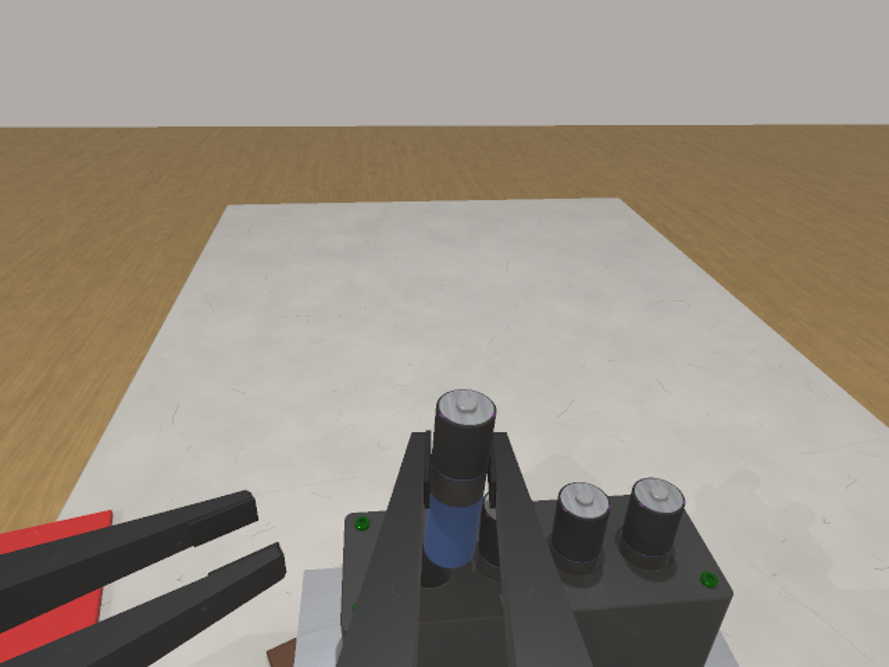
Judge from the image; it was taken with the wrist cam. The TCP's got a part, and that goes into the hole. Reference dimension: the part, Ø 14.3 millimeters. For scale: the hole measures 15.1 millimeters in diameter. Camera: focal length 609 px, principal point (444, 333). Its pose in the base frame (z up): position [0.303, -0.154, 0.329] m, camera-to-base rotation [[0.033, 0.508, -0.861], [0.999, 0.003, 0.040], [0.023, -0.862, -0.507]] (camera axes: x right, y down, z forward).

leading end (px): (449, 547)
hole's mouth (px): (428, 562)
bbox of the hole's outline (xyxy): [402, 540, 455, 585]
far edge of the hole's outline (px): (429, 540)
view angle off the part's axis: 39 degrees
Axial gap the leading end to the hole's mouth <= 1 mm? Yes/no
no
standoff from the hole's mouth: 6.7 mm
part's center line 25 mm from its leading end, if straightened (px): (452, 480)
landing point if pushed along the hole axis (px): (448, 563)
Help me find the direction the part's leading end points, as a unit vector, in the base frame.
[-0.03, -0.05, -1.00]
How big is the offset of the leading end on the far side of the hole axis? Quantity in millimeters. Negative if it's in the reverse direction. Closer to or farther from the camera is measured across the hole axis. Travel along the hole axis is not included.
-0.1
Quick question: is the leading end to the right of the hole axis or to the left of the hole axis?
right
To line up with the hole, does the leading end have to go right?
no
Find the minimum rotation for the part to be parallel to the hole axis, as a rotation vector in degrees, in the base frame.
[3, -2, 0]
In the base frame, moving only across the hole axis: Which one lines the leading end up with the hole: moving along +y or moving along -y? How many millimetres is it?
-y, 5.6 mm
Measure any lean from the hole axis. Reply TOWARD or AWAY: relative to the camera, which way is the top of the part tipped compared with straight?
TOWARD
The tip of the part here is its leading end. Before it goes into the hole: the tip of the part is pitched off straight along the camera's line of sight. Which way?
Away from the lens
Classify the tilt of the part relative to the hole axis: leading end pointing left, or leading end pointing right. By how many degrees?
left, 3 degrees
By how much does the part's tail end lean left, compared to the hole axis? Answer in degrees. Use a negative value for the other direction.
-3
